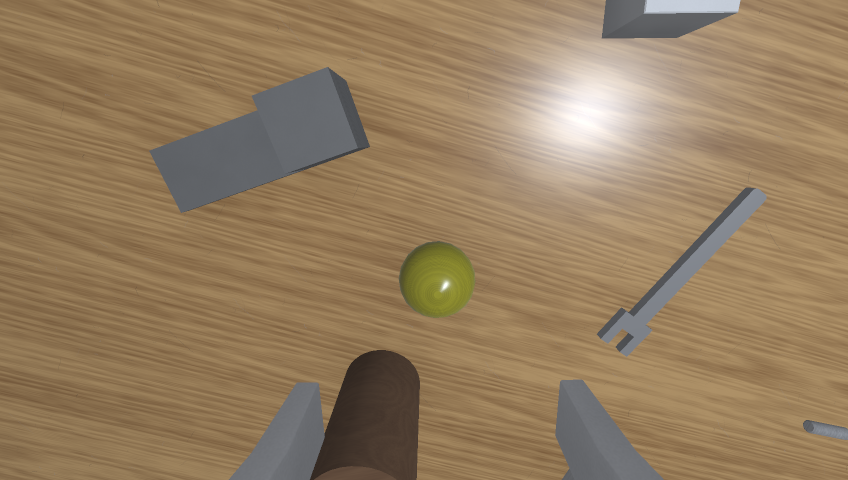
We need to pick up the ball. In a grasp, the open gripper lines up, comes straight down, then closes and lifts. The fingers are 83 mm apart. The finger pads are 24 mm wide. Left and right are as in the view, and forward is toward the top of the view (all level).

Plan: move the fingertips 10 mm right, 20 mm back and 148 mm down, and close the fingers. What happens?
It's held firmly, and lifts cleanly.

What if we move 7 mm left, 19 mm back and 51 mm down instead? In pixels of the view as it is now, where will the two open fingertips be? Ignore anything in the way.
(338, 370) and (504, 369)

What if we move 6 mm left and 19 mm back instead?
(310, 454) and (537, 452)

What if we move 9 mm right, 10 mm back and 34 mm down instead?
(364, 377) and (549, 375)
